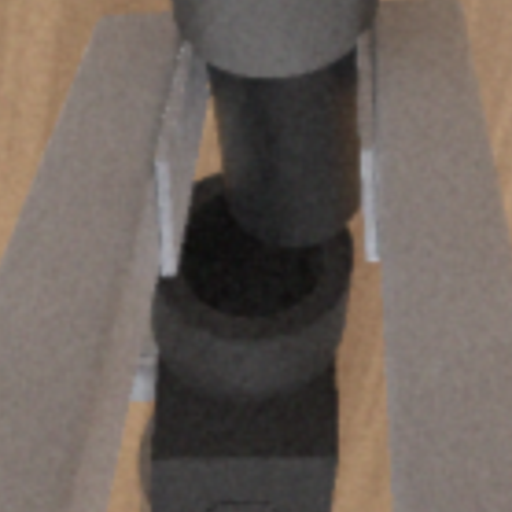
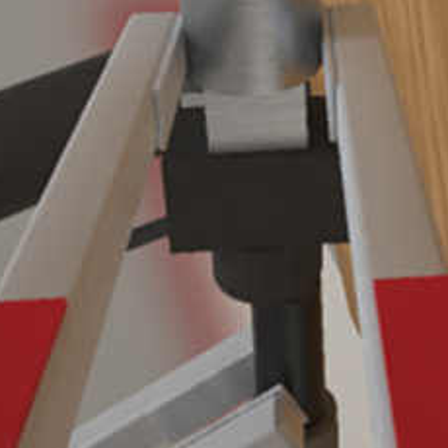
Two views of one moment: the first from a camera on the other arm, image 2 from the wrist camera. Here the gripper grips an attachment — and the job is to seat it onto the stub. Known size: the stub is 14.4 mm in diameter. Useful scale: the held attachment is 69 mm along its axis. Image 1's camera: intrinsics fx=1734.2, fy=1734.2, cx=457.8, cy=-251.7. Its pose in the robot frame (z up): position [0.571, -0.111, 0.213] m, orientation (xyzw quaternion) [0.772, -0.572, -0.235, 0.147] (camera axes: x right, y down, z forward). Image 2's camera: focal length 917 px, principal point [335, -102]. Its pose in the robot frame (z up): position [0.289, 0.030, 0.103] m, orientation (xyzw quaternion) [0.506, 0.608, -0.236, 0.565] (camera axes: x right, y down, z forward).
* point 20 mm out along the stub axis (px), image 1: [306, 289]
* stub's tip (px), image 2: [285, 280]
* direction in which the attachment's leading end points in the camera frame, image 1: [0.11, -0.75, -0.65]
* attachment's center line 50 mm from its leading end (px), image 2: [253, 30]
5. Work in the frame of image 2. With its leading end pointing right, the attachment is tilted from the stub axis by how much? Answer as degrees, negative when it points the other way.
1
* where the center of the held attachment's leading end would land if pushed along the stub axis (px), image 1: [248, 212]
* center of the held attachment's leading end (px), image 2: [268, 265]
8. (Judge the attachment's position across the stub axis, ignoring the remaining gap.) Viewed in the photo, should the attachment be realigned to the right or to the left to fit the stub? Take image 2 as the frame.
Right
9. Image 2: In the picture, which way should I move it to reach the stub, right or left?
right
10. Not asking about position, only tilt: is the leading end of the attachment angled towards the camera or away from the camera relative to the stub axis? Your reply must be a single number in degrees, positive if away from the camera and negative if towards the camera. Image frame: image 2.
6
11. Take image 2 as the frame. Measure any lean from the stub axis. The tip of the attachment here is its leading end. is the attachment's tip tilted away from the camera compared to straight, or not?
yes
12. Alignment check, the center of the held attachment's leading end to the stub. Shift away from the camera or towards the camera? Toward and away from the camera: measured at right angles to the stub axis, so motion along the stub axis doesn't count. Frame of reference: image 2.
away
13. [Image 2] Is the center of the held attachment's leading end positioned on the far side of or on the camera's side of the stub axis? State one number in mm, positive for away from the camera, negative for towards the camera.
-4.7
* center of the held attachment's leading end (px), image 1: [253, 250]
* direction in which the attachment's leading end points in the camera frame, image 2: [0.03, 0.95, 0.32]
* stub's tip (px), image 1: [296, 185]
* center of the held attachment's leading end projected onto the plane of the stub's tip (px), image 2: [270, 297]
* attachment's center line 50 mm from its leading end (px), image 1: [238, 477]
